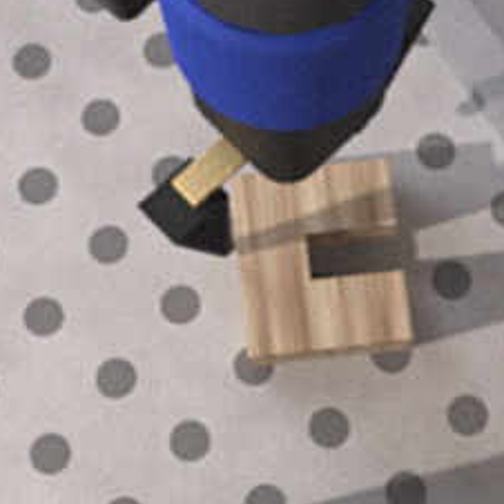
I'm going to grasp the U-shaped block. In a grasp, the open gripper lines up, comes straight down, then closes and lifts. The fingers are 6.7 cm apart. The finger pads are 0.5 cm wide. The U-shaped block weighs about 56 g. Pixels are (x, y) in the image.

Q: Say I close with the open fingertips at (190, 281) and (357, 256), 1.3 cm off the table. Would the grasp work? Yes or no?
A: Yes
